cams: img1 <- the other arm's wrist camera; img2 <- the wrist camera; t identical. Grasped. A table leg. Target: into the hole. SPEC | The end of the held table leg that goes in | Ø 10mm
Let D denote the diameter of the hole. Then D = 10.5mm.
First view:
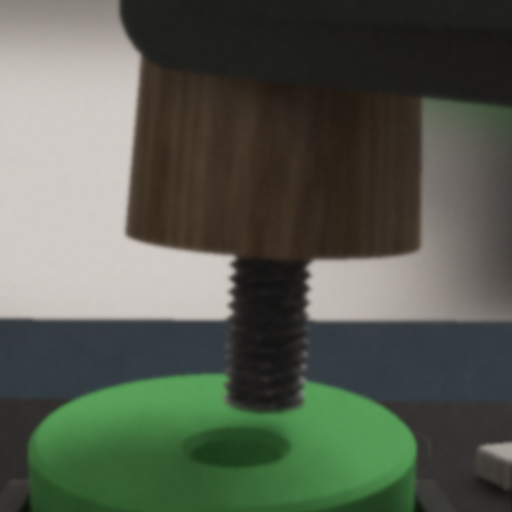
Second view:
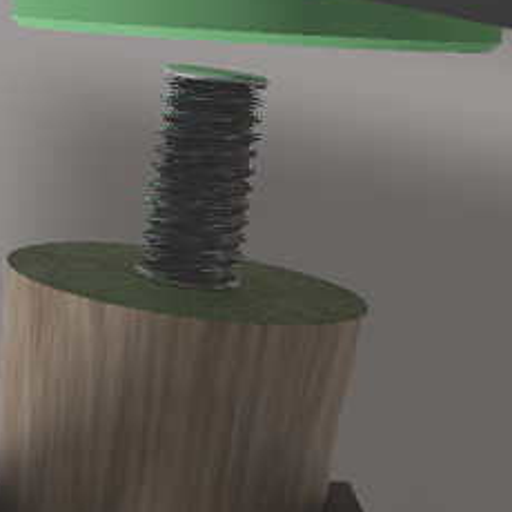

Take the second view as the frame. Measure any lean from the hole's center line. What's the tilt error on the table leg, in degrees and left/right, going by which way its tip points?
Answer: 5° right

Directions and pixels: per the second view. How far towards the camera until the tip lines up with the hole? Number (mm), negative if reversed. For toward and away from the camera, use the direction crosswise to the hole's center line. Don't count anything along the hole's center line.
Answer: 0.1

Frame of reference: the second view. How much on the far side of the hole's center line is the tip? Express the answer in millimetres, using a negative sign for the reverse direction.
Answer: 0.1

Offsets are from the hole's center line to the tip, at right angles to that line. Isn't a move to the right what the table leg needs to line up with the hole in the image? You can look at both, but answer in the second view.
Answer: Yes

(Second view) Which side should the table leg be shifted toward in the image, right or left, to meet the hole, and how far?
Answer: Right, 6.8 mm

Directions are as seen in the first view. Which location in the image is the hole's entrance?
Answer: [236, 446]

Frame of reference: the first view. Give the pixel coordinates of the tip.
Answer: [263, 403]

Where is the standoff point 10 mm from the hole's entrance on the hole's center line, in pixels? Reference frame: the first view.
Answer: [236, 362]

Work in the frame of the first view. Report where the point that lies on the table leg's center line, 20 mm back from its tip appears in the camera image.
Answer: [272, 235]

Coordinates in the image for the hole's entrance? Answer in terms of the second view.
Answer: [293, 41]

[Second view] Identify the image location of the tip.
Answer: [217, 70]

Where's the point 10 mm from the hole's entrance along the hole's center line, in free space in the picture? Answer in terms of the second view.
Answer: [286, 150]

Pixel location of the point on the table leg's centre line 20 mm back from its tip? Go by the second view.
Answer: [187, 283]

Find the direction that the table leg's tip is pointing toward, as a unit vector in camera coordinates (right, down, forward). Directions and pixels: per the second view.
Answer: [0.14, -0.98, -0.15]

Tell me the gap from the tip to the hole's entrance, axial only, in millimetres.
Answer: 3.1

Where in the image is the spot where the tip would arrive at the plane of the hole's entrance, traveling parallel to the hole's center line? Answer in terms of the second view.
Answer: [219, 36]

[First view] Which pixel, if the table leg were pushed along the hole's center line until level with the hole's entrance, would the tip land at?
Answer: [263, 428]

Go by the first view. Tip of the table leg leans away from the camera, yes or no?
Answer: No

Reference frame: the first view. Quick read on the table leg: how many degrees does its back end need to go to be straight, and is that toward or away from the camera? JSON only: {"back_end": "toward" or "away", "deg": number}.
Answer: {"back_end": "toward", "deg": 4}
